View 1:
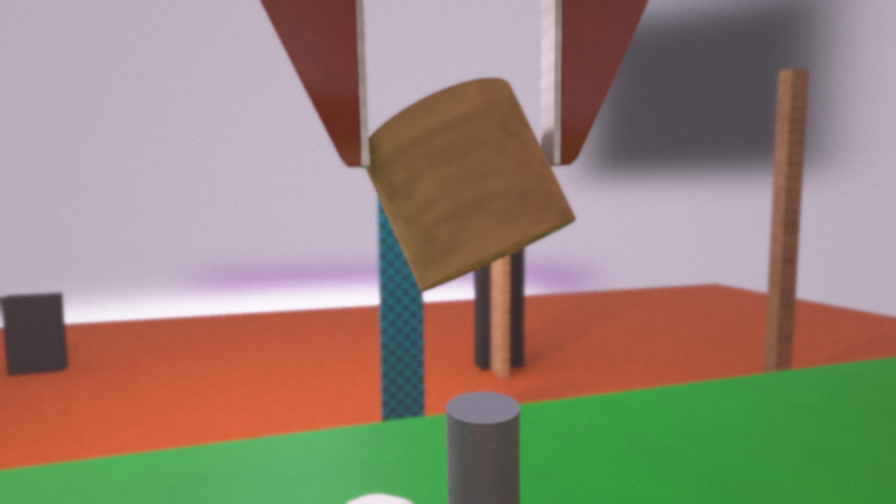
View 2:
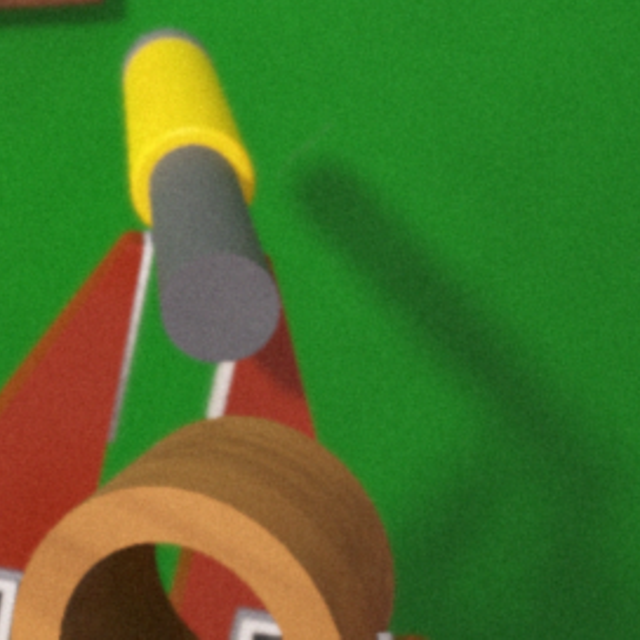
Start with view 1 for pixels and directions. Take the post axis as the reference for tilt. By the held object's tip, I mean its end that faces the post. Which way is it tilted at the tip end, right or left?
right

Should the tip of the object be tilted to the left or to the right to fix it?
The tip should be tilted to the left.

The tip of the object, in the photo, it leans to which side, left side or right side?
right

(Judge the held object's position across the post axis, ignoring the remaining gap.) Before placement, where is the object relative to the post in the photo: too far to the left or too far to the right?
It's too far to the right.

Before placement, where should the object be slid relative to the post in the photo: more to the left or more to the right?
It should be slid more to the left.

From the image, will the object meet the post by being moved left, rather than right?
Yes

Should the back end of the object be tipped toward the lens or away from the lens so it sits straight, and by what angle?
Toward the lens, 10.2°

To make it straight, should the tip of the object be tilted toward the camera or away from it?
The tip should be tilted 10.2° away from the camera.

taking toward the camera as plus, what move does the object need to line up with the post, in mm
-10 mm

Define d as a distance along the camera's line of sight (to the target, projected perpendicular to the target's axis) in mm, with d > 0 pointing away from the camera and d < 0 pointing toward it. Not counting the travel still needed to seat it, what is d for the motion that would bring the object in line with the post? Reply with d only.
10

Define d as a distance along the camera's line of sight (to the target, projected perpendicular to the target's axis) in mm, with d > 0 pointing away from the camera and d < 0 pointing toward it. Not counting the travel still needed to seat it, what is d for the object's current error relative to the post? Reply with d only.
-10
